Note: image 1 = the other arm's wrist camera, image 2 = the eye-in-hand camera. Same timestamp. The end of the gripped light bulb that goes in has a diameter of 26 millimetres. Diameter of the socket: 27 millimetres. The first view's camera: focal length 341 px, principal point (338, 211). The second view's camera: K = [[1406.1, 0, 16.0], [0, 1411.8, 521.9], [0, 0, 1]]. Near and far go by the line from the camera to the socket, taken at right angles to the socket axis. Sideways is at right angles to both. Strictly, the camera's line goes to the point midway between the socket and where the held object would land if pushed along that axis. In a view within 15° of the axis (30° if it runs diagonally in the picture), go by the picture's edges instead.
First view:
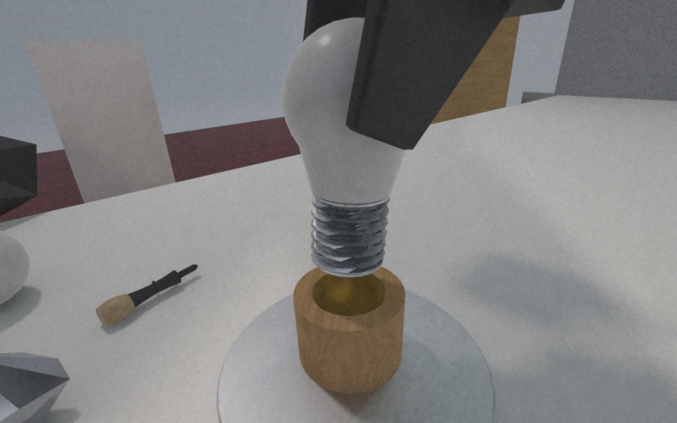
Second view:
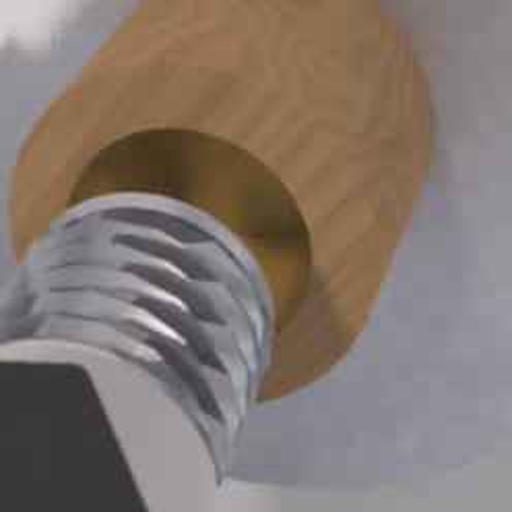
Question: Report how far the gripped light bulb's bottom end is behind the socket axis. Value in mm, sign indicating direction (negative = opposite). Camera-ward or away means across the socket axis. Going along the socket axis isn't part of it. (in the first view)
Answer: 1.3
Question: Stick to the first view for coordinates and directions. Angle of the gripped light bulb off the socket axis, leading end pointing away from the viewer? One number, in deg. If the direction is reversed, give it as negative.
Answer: -1
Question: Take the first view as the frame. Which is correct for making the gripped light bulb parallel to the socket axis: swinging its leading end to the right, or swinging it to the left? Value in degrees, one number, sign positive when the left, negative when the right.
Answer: -4
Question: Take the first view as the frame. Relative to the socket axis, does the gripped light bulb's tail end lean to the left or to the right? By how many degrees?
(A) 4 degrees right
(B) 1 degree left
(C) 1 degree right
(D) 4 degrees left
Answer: A
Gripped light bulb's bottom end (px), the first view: (347, 258)
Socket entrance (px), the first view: (348, 290)
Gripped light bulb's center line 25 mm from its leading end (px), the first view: (350, 191)
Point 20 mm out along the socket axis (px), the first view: (347, 242)
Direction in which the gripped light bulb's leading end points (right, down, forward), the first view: [-0.03, 0.92, 0.39]
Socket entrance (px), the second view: (185, 248)
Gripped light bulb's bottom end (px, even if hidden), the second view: (149, 304)
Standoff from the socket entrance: 12.7 mm
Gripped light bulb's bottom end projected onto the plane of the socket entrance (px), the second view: (189, 238)
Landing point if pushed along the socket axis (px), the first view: (348, 288)
